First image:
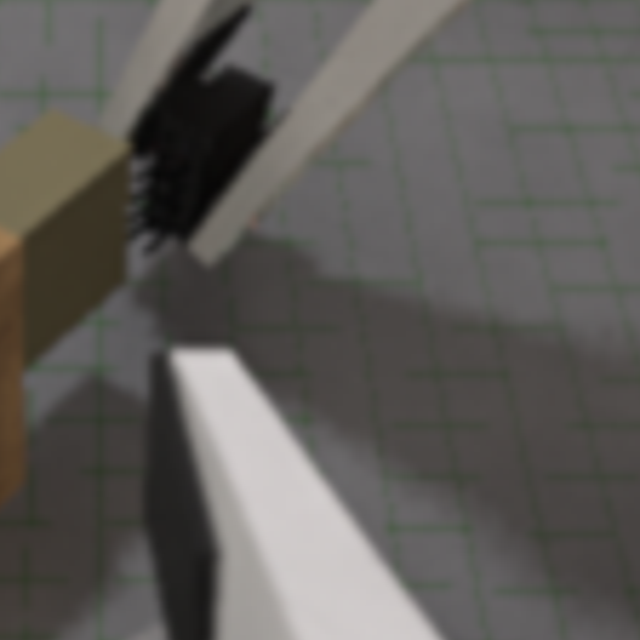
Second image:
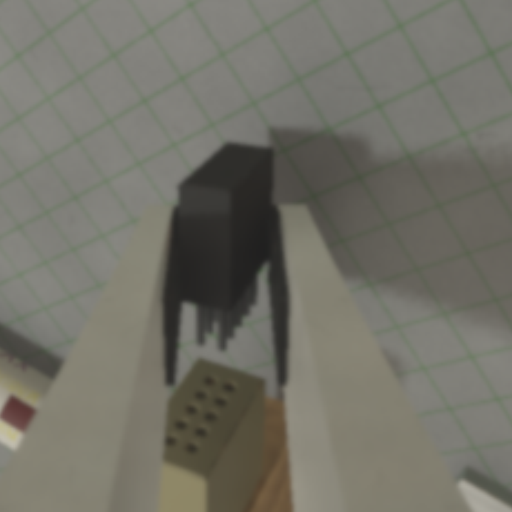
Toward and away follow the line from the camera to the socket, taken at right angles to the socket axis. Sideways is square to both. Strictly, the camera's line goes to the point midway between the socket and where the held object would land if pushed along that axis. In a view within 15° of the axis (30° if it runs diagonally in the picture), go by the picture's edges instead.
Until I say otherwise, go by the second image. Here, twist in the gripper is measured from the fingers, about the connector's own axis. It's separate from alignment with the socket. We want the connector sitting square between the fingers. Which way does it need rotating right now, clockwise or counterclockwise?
It needs rotating counterclockwise, by 22°.
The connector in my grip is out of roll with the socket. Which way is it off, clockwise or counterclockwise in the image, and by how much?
Counterclockwise, by 3°.
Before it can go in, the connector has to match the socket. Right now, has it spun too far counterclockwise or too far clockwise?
counterclockwise
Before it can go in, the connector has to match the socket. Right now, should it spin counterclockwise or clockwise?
clockwise
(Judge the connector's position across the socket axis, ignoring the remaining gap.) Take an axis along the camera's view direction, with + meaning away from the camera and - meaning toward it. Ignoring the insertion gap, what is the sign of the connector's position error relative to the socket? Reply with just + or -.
+
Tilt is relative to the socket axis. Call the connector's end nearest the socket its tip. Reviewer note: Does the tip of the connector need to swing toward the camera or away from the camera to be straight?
The tip needs to swing 8° away from the camera.
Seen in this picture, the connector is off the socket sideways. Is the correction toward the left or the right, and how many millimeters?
Toward the left, 4.3 mm
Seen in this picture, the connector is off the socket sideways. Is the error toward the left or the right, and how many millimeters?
Toward the right, 4.3 mm
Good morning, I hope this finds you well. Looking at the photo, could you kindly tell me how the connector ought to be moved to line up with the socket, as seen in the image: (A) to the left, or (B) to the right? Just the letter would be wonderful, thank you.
A
